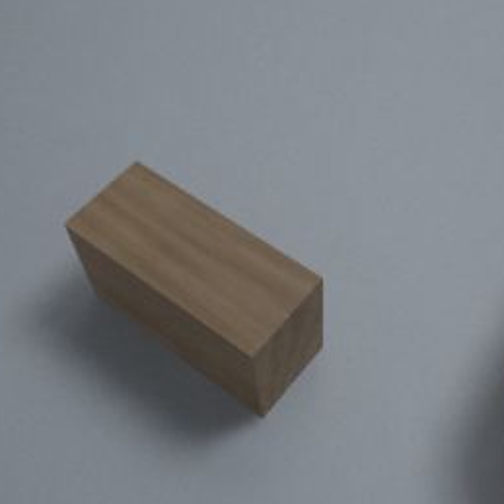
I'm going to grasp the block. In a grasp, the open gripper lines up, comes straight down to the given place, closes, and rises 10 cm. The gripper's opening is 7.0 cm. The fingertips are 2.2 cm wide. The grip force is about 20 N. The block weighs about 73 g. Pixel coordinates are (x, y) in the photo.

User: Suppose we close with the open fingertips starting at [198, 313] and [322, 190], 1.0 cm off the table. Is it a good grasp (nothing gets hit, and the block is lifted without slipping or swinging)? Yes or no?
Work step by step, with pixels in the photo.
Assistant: Way in: a finger hits the block at [161, 245].
Answer: No
